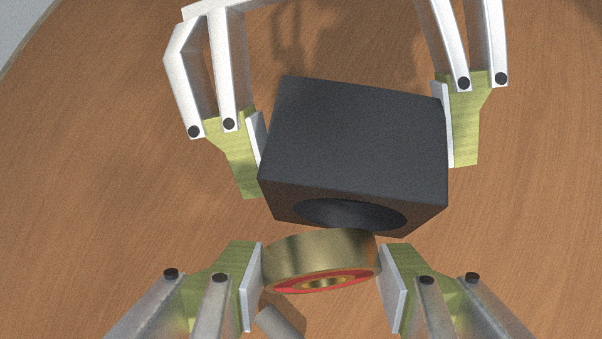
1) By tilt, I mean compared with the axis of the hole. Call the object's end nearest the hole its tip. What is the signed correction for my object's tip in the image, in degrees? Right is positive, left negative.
18°
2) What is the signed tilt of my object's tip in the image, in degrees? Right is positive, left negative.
-18°
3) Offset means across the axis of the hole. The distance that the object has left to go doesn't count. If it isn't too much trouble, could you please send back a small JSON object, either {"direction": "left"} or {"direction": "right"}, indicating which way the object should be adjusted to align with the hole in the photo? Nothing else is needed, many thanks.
{"direction": "right"}
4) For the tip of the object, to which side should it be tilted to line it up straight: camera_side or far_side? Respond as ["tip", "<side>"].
["tip", "camera_side"]
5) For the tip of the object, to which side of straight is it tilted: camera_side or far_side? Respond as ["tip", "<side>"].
["tip", "far_side"]
